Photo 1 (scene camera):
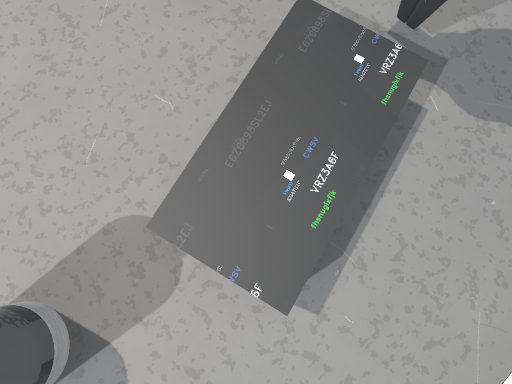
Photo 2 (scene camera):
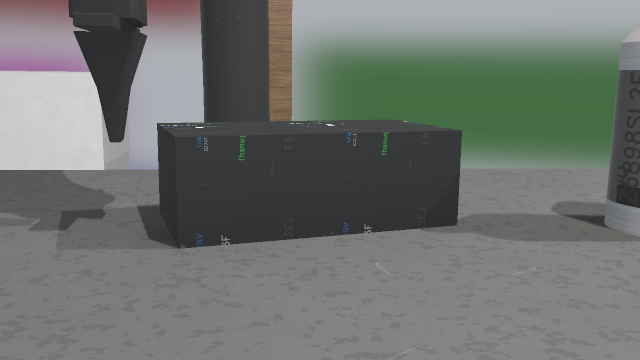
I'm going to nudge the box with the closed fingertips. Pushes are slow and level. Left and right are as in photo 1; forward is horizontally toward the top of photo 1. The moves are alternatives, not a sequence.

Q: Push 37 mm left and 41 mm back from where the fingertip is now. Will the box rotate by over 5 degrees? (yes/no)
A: no

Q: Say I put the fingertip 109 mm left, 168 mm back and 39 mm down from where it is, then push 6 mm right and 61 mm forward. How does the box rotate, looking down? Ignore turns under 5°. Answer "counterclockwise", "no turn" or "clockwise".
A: clockwise

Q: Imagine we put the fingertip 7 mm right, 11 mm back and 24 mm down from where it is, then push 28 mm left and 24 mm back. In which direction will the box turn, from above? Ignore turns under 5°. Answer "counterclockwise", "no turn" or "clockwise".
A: no turn

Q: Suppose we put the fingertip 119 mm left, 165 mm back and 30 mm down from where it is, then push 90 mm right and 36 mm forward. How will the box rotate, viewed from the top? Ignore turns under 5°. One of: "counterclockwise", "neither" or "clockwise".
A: counterclockwise

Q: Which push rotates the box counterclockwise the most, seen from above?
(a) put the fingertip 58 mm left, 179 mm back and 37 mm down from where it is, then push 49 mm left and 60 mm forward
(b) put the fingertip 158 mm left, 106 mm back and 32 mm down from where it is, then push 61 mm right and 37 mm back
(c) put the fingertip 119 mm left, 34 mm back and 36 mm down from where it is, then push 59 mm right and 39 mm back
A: (b)

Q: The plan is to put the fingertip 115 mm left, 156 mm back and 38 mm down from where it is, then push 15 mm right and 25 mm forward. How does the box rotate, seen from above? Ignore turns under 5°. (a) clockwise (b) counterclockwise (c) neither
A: c
